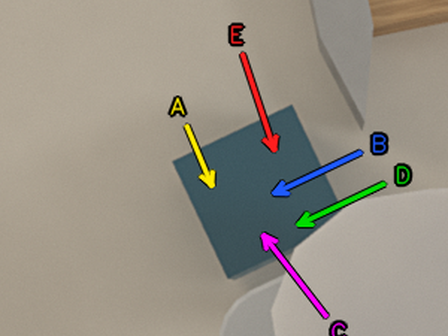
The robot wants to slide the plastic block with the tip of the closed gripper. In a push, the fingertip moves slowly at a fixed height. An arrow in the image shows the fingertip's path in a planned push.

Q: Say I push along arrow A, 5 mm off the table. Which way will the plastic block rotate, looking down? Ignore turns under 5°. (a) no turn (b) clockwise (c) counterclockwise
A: c
